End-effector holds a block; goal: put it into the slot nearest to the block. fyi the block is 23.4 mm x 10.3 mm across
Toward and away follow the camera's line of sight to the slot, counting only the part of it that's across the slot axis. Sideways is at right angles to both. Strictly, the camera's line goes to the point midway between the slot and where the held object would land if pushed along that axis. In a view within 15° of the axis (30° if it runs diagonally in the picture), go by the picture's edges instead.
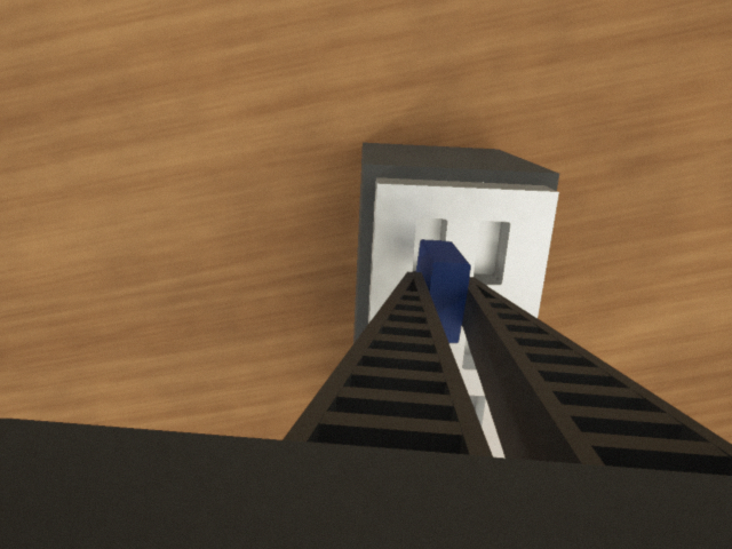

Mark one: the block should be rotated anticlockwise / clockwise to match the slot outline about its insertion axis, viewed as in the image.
anticlockwise
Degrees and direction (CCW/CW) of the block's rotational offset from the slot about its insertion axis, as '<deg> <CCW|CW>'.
2 CW
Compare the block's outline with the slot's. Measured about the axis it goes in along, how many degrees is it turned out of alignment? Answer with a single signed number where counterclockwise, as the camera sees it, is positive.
-2 degrees
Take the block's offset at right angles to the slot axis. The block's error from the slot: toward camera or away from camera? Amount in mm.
Toward camera, 2 mm.
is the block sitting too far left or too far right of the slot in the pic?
too far left
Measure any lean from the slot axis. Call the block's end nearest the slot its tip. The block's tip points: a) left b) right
a
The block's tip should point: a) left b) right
b
